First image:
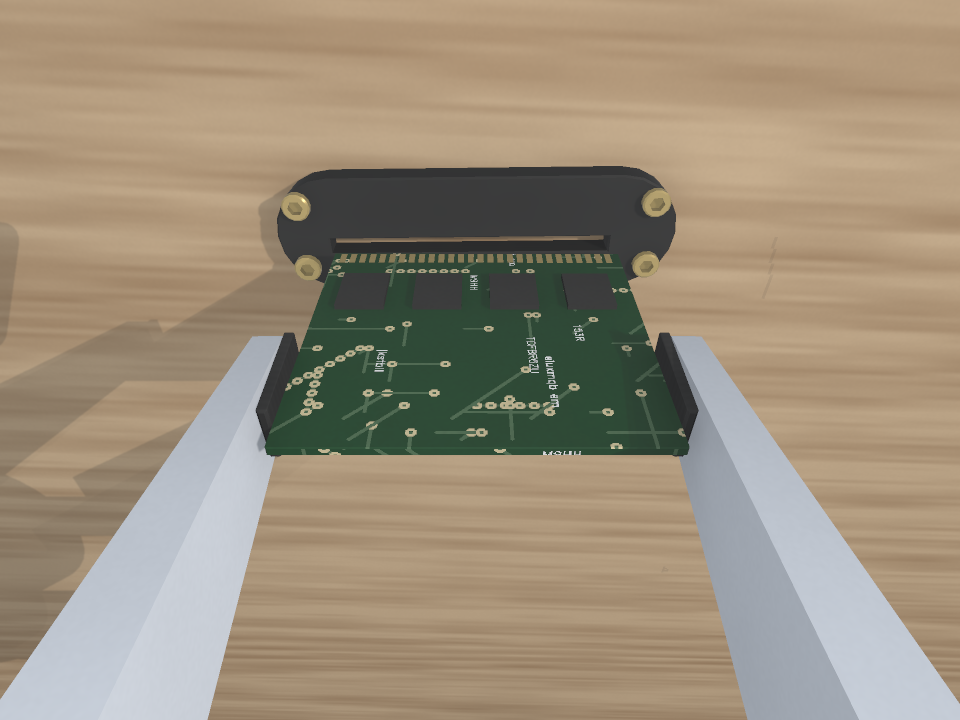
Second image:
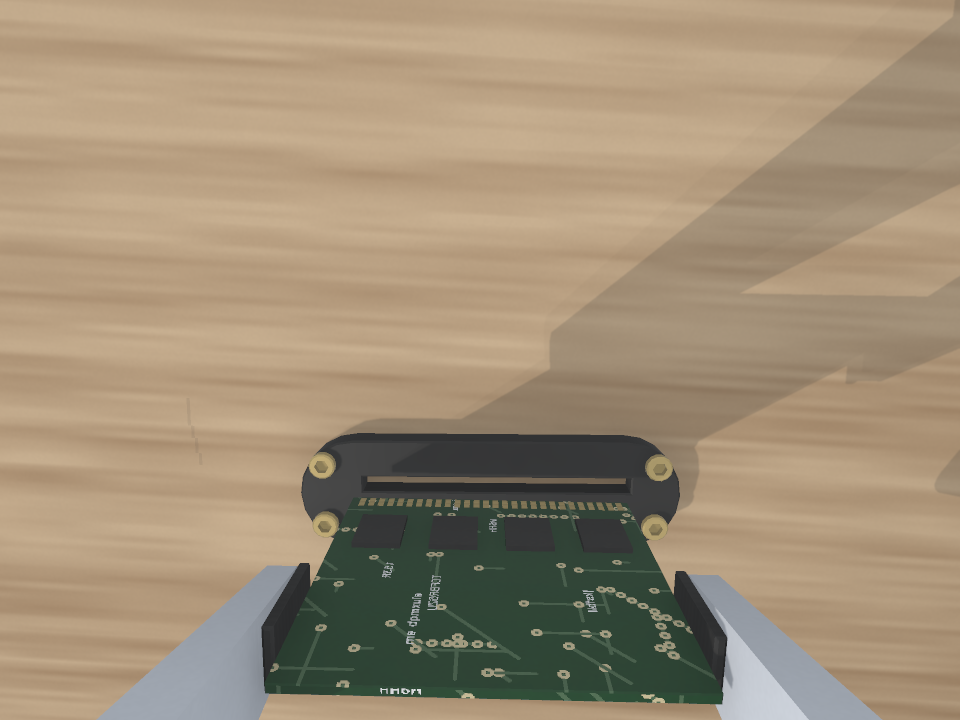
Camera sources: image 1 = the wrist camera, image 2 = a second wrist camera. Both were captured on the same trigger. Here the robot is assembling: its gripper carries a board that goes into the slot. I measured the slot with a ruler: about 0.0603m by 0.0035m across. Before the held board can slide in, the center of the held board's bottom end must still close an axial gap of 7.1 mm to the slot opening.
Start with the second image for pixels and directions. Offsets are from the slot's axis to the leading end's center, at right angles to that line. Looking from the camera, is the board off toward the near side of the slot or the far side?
Far side

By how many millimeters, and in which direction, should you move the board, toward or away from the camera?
0.9 mm toward the camera
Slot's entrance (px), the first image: (469, 245)
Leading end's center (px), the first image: (476, 256)
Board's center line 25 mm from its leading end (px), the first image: (476, 324)
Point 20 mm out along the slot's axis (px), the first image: (468, 293)
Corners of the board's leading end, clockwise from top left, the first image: (339, 253), (613, 253), (612, 260), (340, 260)
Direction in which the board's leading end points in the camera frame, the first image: [0.00, -0.62, 0.78]
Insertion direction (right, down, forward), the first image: [0.00, -0.62, 0.78]
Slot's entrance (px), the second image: (496, 485)
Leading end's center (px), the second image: (489, 503)
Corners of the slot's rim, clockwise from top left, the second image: (362, 477), (631, 479), (630, 493), (363, 491)
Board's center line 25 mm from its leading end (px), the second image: (490, 565)
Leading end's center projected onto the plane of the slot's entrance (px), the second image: (489, 489)
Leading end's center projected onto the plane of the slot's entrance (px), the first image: (476, 241)
